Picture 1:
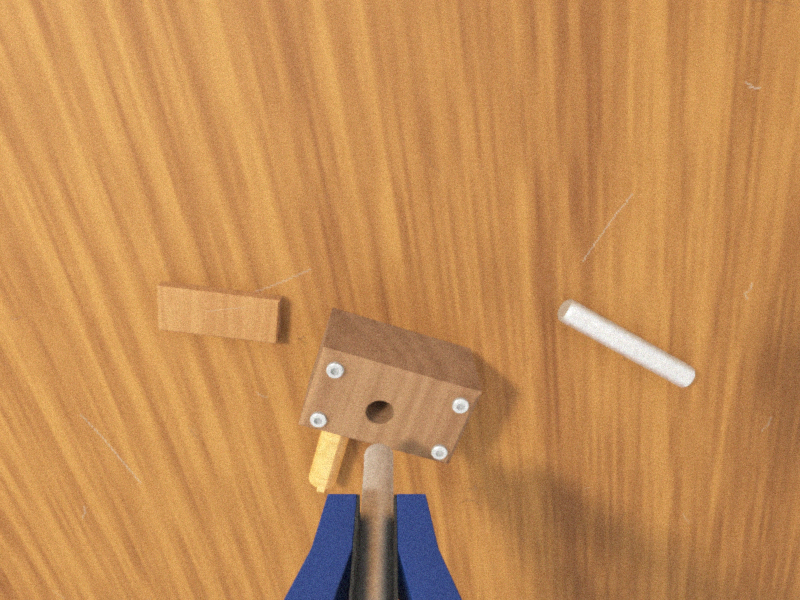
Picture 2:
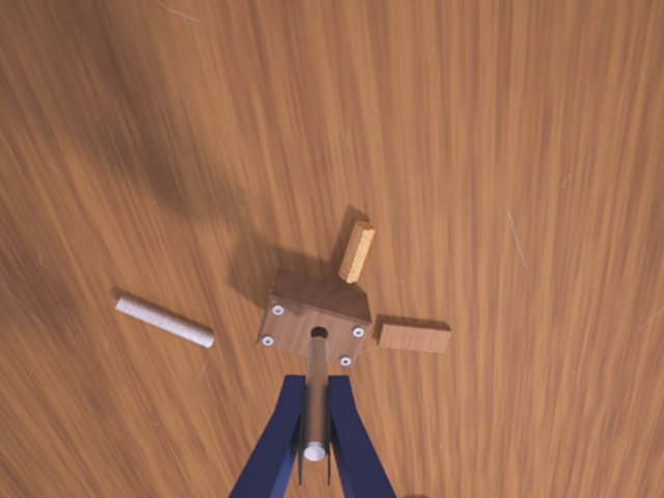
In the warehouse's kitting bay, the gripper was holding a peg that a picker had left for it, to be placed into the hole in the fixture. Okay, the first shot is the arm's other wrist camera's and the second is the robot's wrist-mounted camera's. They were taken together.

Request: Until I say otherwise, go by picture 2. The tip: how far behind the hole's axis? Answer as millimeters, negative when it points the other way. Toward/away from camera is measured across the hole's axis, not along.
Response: -5.1
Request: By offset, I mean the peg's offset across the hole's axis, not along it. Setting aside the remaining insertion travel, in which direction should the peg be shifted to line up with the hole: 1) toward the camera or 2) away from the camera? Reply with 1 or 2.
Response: 2
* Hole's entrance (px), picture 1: (379, 412)
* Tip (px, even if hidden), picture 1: (379, 453)
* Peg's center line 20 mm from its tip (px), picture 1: (377, 501)
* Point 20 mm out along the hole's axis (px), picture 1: (378, 453)
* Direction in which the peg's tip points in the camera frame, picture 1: [-0.01, -0.41, 0.91]
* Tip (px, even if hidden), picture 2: (318, 342)
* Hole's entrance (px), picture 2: (319, 334)
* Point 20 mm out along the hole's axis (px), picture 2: (318, 361)
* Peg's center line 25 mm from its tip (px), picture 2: (317, 382)
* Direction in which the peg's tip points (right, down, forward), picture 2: [-0.01, -0.41, 0.91]
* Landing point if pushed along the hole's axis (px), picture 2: (319, 325)
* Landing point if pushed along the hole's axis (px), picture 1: (379, 426)
